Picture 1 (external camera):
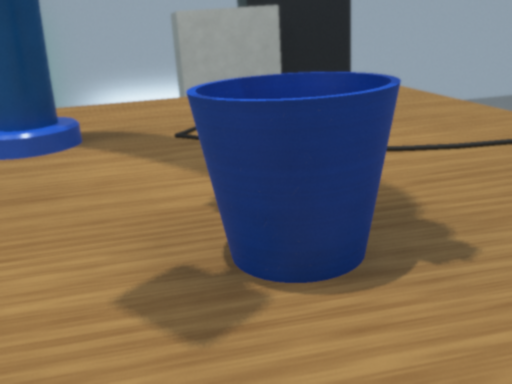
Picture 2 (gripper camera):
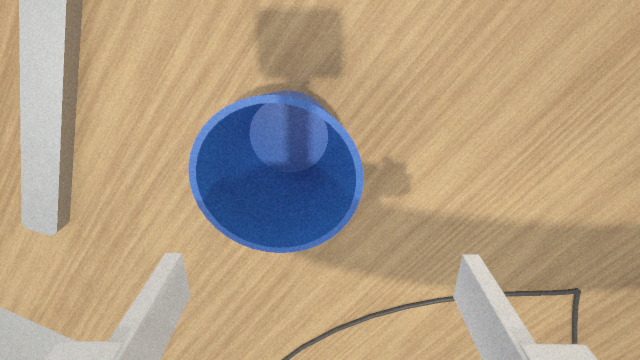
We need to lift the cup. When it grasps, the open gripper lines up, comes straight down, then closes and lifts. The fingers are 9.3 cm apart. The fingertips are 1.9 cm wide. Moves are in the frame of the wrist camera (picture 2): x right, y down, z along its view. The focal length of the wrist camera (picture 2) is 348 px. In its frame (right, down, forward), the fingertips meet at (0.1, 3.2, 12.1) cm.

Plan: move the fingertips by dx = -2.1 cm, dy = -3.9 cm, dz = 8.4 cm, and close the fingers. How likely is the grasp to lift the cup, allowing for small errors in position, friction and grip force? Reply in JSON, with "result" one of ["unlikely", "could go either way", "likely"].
{"result": "likely"}

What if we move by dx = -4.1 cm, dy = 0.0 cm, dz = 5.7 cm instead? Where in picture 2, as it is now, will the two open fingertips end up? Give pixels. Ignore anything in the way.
(149, 242) and (330, 243)

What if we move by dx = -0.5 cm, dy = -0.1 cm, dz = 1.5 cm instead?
(189, 258) and (428, 260)
